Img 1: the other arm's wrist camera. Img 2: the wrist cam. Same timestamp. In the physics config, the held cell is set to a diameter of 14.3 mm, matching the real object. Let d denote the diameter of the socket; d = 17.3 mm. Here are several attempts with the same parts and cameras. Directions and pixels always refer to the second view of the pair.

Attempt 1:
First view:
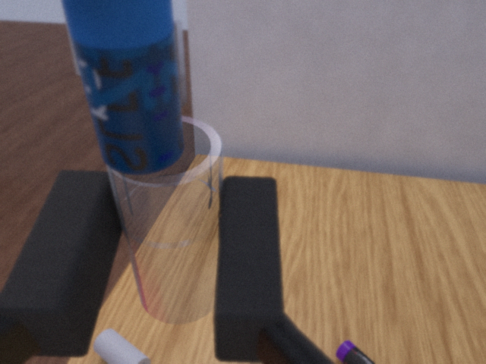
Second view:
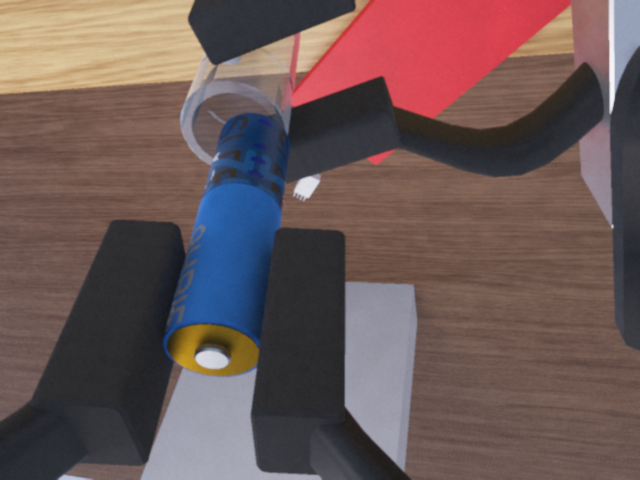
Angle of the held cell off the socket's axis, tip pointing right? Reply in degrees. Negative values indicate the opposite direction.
0
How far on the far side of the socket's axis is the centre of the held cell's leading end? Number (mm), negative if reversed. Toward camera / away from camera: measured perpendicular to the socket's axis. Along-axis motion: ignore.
0
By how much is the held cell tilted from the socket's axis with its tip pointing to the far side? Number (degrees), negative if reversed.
0
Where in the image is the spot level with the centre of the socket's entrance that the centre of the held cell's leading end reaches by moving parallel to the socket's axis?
(255, 137)

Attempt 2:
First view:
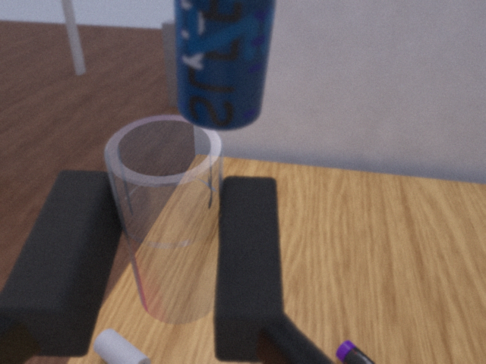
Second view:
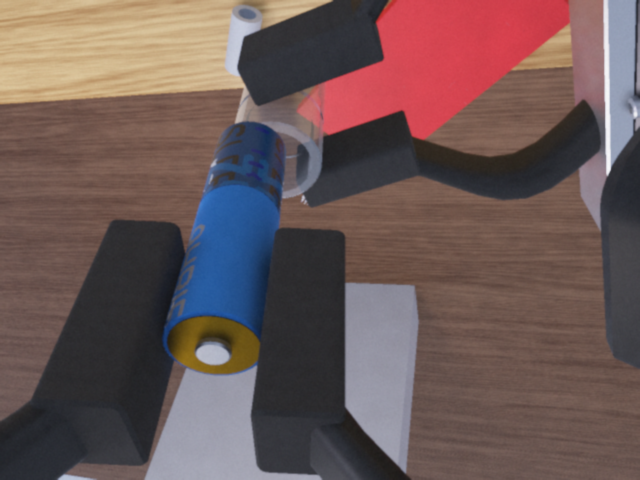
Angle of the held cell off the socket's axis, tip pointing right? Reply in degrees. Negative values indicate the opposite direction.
-1
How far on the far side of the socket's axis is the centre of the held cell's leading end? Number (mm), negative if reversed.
-9
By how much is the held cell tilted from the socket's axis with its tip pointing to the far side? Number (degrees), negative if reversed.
4
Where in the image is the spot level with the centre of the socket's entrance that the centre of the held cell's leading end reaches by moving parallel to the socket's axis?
(256, 126)

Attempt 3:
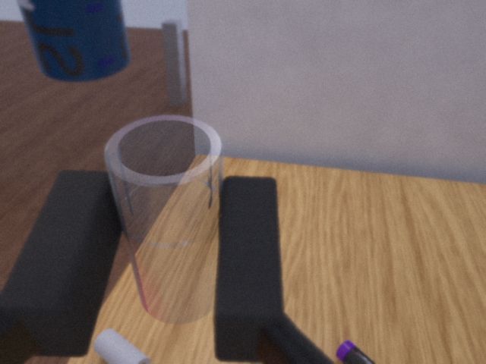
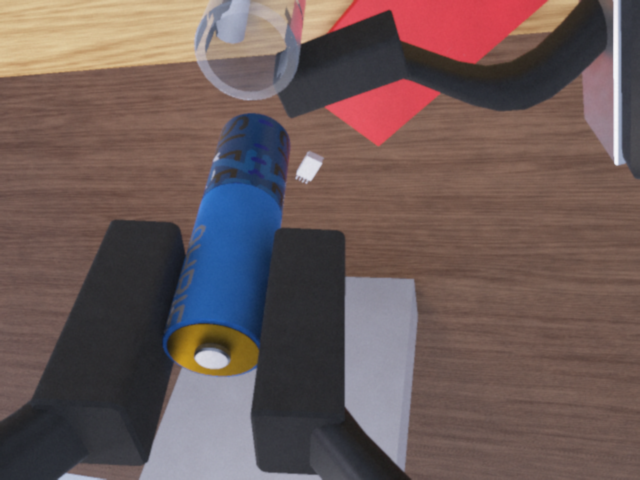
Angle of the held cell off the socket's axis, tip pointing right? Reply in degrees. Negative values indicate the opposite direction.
0
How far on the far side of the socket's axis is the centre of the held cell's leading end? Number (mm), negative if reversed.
10
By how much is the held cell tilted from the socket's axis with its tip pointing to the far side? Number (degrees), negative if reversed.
0
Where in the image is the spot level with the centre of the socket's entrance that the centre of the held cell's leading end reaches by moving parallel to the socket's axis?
(263, 102)
